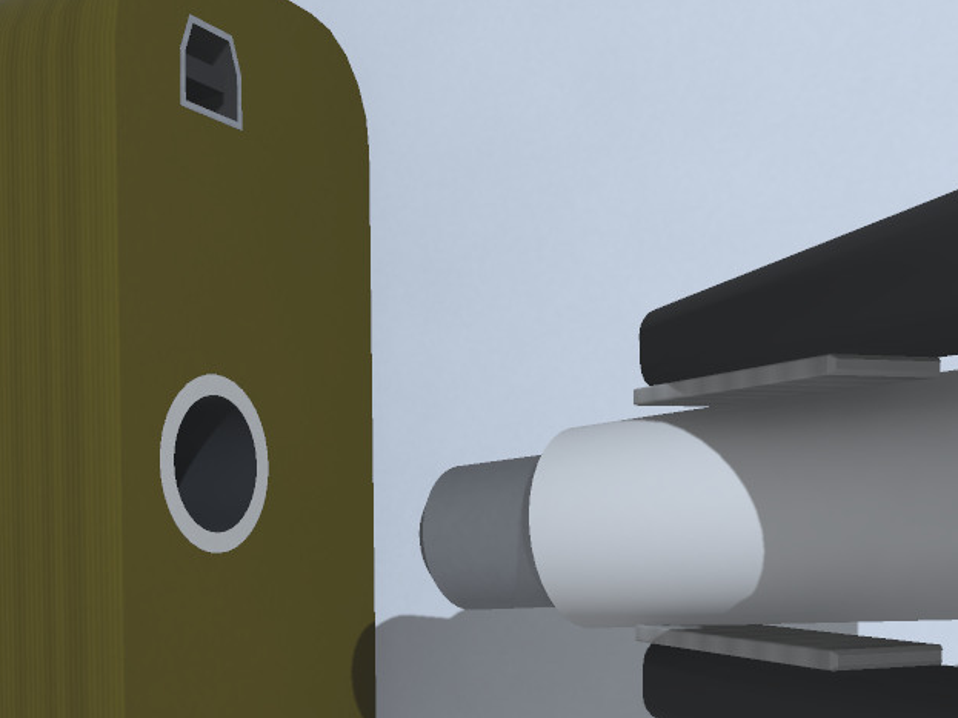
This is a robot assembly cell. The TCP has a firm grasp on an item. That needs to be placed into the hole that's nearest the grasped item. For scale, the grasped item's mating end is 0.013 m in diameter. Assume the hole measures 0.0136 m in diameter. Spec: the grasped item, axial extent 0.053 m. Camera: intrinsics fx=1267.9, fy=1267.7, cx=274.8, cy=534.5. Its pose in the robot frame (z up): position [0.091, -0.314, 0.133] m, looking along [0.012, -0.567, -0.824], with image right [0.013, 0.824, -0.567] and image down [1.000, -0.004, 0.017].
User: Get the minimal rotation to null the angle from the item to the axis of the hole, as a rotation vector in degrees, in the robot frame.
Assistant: [-10, 0, -4]

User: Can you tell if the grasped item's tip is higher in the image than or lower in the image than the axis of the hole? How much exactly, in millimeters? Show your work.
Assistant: Tip at (450, 539), hole at (216, 463)
Gap along the axis ≈ 23.3 mm
Pushed straight in, it lands at (242, 539)
Its miss has a component of 76.1 px toward the bottom of the picture
Scale that way ≈ 10.03 px/mm
Offset = 76.1 / 10.03 = 7.6 mm
=> Lower, 7.6 mm

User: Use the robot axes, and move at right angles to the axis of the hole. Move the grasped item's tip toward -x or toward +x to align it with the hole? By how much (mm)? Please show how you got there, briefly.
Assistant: Move toward the bottom of the picture ≈ -7.6 mm, along [1.00, 0.00, -0.02]
Move further from the camera ≈ -4.0 mm, along [-0.02, 0.00, -1.00]
x: -7.6 × 1.0 + -4.0 × -0.02 = -7.5 mm
=> -x, 7.5 mm

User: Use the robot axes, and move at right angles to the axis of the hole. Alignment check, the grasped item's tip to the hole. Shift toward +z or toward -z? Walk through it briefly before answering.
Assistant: Move toward the bottom of the picture ≈ -7.6 mm, along [1.00, 0.00, -0.02]
Move further from the camera ≈ -4.0 mm, along [-0.02, 0.00, -1.00]
z: -7.6 × -0.02 + -4.0 × -1.0 = 4.2 mm
=> +z

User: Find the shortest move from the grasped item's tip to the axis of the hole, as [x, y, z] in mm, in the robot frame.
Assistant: [-7.5, 0.0, 4.1]

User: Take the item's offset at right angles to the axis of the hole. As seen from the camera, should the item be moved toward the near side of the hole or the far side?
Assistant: near

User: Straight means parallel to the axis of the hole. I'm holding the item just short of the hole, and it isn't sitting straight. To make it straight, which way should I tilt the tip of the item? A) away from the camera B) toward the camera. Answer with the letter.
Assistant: B

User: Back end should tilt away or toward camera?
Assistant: away
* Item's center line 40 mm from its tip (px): (919, 498)
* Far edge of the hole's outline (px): (256, 464)
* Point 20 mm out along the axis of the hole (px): (395, 456)
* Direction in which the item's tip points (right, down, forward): [-0.71, 0.07, 0.71]
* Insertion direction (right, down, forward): [-0.82, 0.00, 0.57]
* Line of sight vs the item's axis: 53°
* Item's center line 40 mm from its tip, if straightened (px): (946, 538)
